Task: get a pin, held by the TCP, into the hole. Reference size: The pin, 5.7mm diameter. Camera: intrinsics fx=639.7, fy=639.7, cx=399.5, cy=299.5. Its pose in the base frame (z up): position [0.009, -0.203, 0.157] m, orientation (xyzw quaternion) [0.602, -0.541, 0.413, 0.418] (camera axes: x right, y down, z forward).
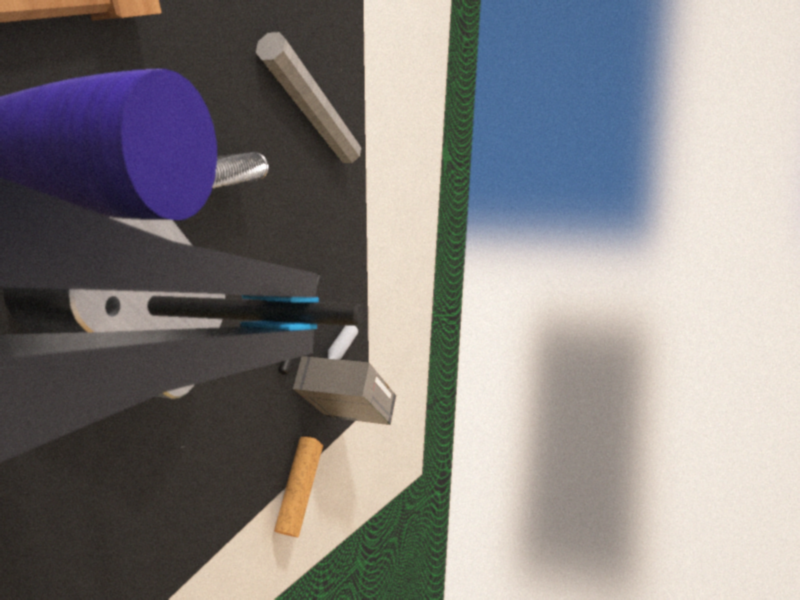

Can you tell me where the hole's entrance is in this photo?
(112, 306)
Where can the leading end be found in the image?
(152, 305)
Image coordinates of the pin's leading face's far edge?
(157, 306)
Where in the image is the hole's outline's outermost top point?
(113, 295)
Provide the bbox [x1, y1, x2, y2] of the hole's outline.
[105, 295, 120, 316]
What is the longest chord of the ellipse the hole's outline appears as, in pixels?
21 px
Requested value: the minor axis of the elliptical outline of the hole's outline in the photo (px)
15 px
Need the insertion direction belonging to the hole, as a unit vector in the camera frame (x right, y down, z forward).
[-0.95, -0.06, 0.31]
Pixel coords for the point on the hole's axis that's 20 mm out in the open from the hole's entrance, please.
(172, 310)
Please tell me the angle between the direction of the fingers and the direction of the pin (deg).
93°
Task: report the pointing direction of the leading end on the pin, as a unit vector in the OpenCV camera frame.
[-0.96, -0.04, 0.28]
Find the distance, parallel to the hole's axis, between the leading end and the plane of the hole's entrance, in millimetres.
12.5 mm
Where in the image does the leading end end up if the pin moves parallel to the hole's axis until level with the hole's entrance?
(115, 303)
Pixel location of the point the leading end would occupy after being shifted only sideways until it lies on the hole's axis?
(149, 309)
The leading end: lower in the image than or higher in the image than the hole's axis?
higher
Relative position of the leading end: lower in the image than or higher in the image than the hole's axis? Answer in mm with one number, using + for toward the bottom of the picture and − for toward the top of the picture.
-1.0
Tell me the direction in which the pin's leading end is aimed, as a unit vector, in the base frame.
[-0.02, 0.03, -1.00]
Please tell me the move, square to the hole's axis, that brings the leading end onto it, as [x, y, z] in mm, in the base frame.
[-1.0, 1.0, 0.0]
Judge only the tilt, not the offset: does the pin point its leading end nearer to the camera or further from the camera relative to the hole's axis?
nearer
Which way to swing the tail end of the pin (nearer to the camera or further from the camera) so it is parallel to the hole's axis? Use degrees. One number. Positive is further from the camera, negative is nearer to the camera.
-2
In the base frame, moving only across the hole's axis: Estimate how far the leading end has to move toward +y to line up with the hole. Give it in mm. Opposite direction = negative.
1.0
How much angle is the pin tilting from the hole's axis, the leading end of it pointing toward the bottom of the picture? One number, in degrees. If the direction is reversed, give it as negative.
1
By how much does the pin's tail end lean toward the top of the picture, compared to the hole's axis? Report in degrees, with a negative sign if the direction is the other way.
1
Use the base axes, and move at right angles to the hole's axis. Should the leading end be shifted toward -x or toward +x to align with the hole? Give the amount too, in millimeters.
-x, 1.0 mm
